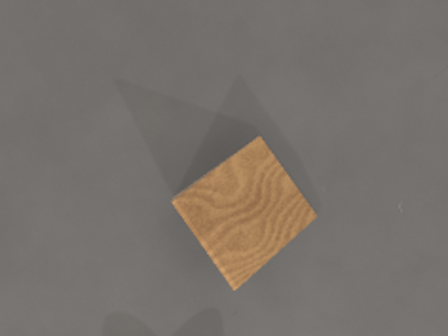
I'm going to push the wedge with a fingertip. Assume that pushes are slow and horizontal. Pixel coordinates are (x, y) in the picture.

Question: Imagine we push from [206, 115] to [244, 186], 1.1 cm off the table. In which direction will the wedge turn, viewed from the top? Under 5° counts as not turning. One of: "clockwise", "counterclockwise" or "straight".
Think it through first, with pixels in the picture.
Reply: In the picture, it goes mostly down.
The center of mass is at [234, 217].
The push's line passes right of the center of mass.
Pushing down, right of the center of mass, turns it clockwise.
Answer: clockwise
